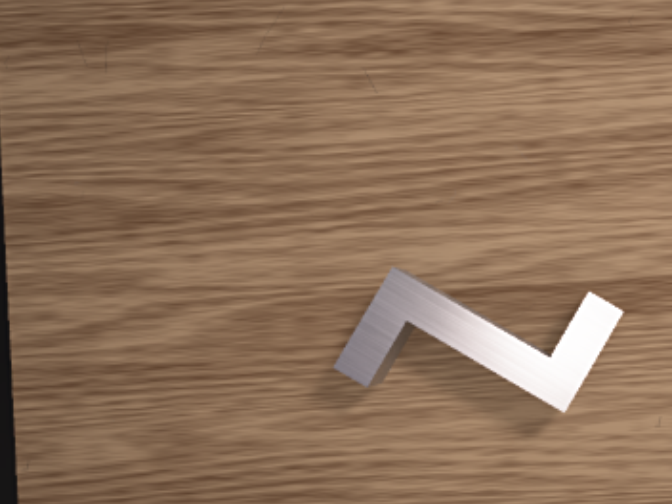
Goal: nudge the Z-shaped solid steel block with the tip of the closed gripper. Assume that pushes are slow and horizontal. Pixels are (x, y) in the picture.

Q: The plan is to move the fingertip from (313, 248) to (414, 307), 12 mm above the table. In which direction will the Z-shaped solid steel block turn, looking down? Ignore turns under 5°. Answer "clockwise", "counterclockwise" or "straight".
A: straight
